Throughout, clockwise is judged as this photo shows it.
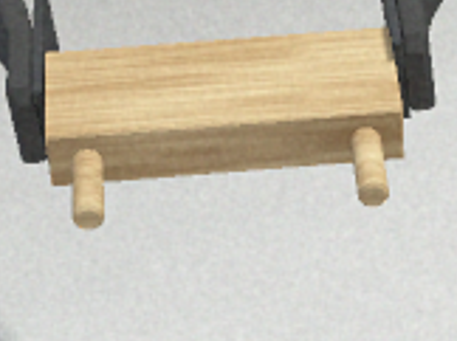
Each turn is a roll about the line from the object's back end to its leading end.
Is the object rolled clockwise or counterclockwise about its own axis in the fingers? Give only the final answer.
clockwise
